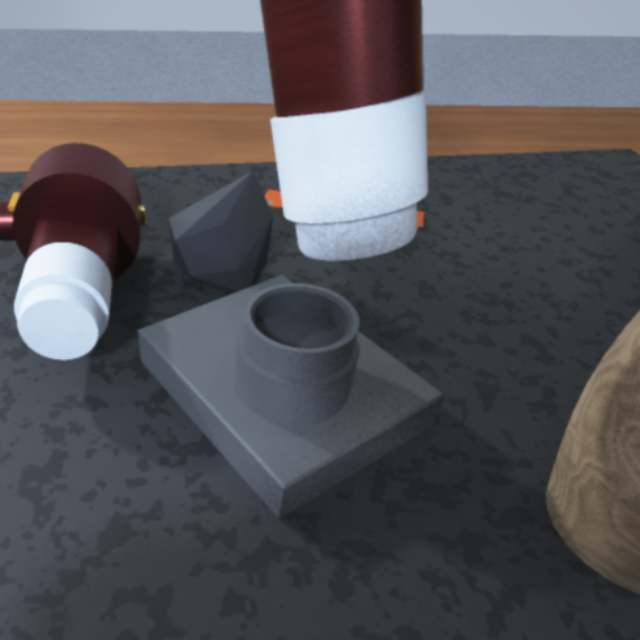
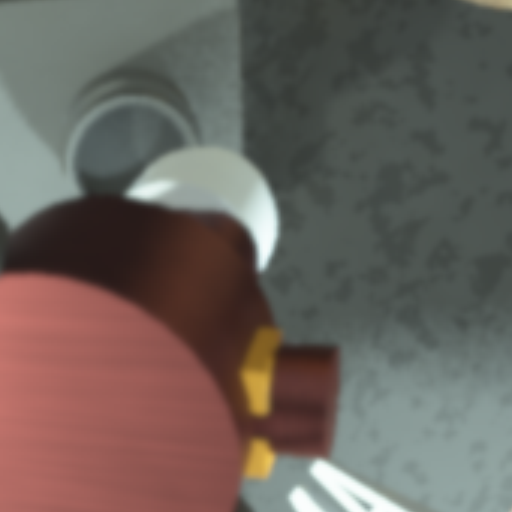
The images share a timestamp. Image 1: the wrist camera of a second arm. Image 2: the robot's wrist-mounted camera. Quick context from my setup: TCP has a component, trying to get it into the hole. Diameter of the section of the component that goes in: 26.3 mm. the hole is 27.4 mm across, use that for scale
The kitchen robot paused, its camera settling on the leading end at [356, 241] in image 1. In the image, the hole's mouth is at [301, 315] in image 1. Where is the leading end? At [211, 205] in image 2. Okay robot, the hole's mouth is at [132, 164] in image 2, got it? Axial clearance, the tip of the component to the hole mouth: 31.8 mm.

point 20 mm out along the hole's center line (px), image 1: [311, 253]
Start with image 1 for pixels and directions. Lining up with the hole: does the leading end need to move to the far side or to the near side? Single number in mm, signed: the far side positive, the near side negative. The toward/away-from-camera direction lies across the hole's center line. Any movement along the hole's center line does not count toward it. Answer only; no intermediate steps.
12
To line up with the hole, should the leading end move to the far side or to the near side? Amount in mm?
far side, 12 mm
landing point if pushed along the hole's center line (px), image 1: [333, 347]
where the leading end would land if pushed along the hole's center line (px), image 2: [197, 166]
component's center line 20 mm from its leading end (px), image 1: [349, 149]
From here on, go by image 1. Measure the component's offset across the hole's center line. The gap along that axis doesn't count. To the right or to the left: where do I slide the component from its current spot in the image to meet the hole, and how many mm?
To the left, 10 mm
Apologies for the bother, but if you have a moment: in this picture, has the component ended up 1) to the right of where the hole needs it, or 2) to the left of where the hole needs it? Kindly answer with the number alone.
1
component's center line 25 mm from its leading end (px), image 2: [181, 251]
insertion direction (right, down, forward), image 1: [-0.01, 0.71, 0.70]
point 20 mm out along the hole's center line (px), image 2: [135, 187]
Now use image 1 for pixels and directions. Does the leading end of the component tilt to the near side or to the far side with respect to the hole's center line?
near side
